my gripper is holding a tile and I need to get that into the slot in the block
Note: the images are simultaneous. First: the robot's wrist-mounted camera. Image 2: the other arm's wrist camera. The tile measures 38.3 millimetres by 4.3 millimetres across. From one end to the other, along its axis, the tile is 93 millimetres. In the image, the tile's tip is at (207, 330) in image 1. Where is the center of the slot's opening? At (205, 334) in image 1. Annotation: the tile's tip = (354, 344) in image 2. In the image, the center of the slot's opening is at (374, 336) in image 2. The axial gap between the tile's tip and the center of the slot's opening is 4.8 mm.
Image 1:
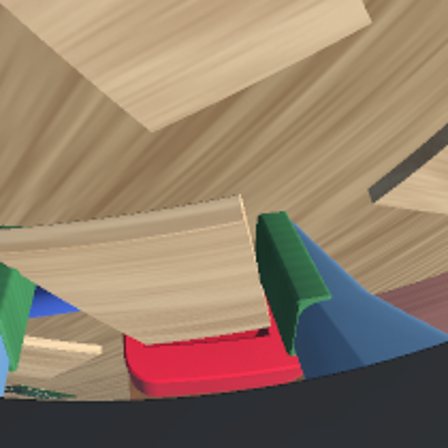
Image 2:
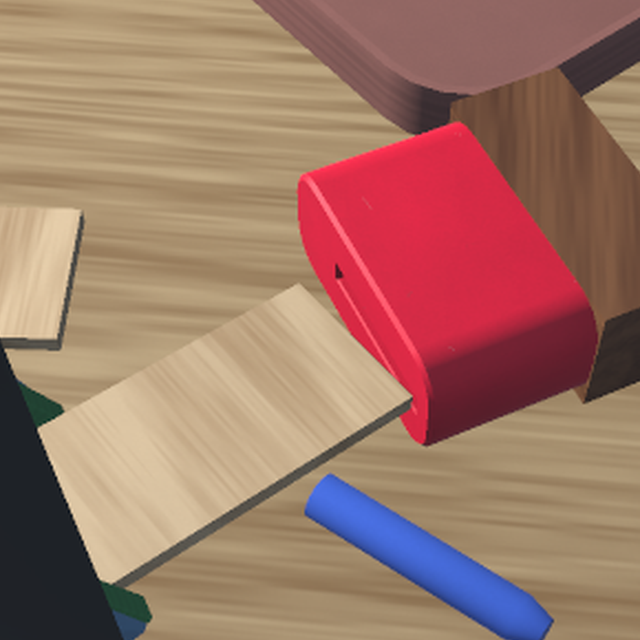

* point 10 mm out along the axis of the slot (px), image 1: (208, 326)
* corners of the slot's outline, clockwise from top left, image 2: (336, 265), (416, 398), (414, 412), (336, 279)
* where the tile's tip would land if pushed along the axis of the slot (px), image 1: (205, 334)
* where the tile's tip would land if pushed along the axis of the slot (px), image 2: (374, 336)

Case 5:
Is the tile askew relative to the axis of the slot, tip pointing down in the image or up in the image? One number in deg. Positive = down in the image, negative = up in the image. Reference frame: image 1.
-4.9
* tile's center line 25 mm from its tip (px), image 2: (259, 400)
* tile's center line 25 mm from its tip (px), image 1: (192, 316)
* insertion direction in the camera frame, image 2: [0.91, -0.36, 0.23]
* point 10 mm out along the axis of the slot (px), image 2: (332, 352)
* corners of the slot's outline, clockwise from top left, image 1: (142, 330), (265, 320), (268, 334), (143, 345)

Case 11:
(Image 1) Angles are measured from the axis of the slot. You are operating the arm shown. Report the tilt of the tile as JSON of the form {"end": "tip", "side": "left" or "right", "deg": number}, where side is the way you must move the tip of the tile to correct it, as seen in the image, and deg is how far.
{"end": "tip", "side": "left", "deg": 13.5}

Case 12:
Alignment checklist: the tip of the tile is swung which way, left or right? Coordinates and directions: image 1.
right

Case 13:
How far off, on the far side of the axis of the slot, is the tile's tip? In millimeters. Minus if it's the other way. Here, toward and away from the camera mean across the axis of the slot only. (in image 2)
0.0
